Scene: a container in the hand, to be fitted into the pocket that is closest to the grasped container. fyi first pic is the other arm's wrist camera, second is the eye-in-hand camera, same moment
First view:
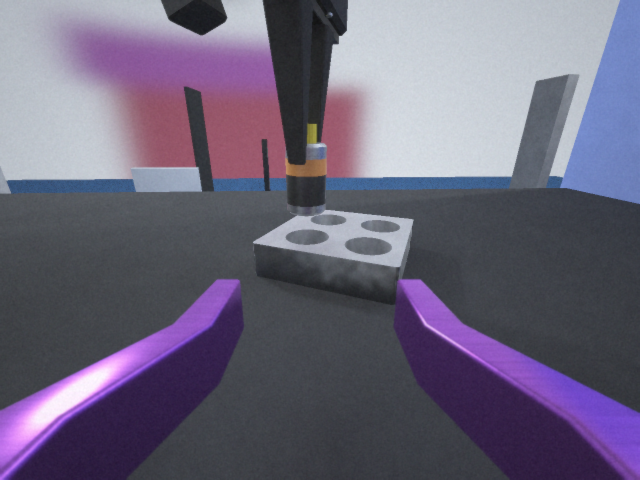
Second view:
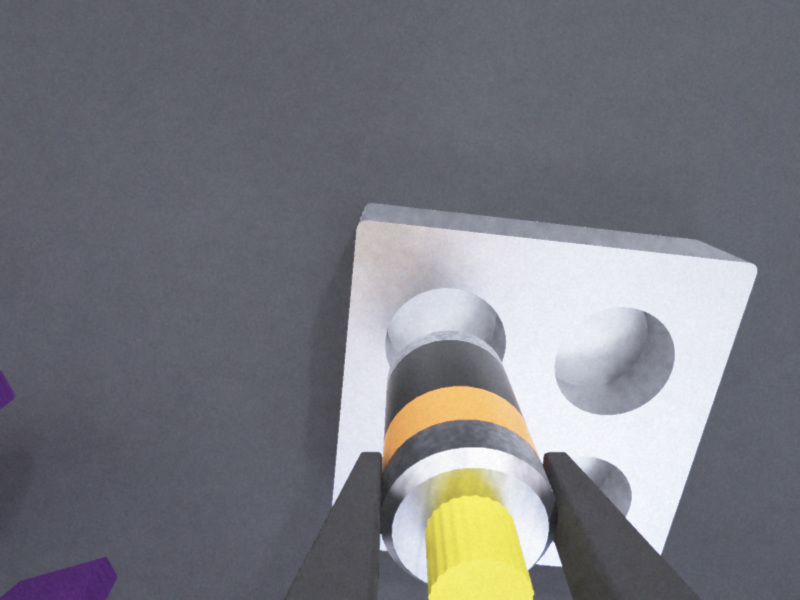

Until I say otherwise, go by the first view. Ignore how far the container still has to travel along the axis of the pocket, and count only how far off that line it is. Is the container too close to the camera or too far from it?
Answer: Too close
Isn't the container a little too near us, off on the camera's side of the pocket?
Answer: Yes
